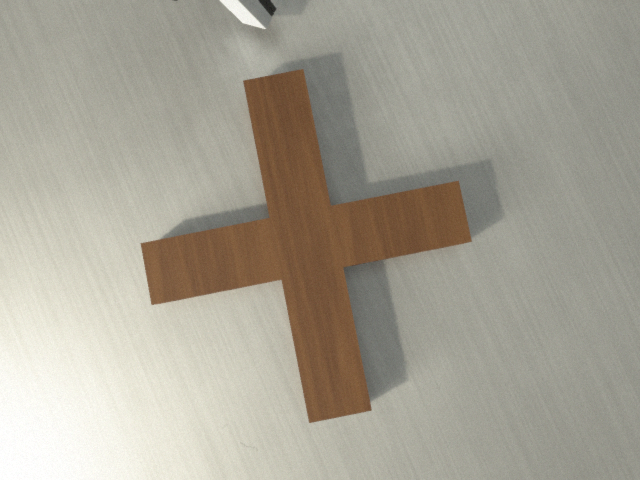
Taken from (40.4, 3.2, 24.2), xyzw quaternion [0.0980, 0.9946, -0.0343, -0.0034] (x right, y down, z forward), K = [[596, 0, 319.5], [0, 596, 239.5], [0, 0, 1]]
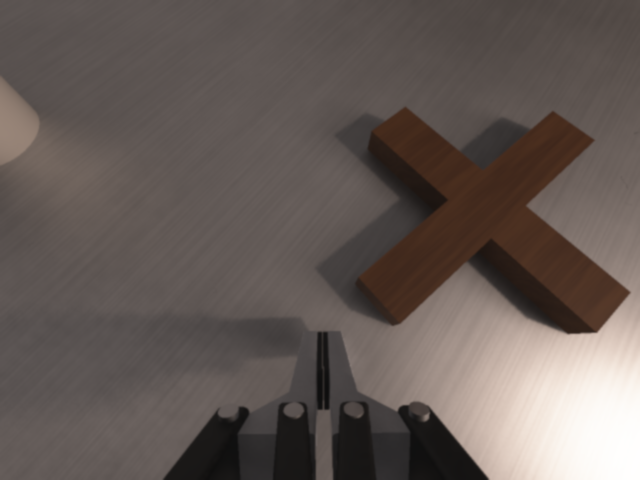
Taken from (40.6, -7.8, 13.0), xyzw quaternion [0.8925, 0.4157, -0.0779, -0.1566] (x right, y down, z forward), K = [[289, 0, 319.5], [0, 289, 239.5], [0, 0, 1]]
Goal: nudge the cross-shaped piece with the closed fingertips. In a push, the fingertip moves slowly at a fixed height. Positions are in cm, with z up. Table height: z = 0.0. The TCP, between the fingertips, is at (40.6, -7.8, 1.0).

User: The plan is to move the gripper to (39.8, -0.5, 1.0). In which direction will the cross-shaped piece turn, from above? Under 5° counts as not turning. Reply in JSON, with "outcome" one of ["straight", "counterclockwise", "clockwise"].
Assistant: {"outcome": "clockwise"}
